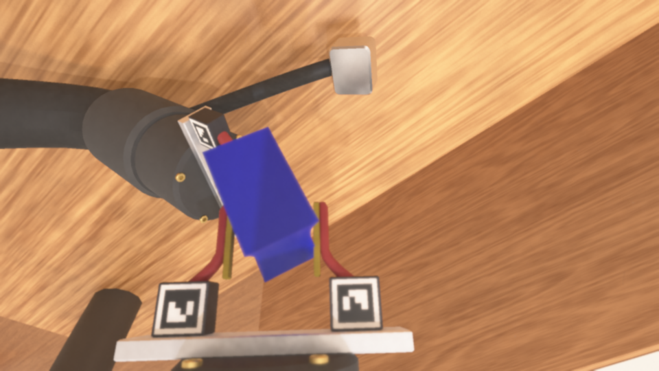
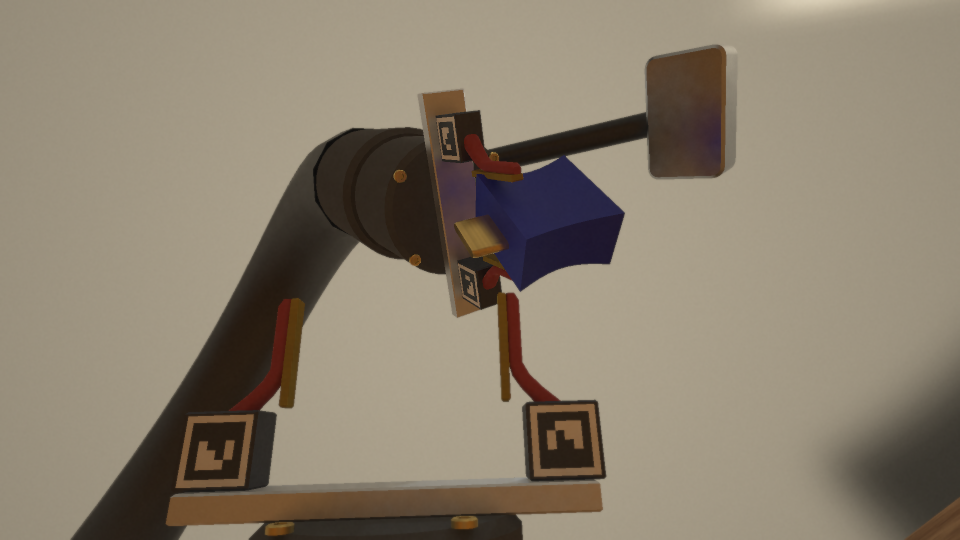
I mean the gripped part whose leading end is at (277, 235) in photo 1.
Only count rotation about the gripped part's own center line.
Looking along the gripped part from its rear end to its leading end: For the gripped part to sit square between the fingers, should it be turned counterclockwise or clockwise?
Clockwise
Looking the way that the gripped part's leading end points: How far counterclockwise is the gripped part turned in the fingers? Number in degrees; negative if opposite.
26
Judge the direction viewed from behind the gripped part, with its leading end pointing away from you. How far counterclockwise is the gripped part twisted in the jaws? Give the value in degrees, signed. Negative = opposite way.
26
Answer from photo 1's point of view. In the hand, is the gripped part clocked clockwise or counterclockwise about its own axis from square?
Counterclockwise
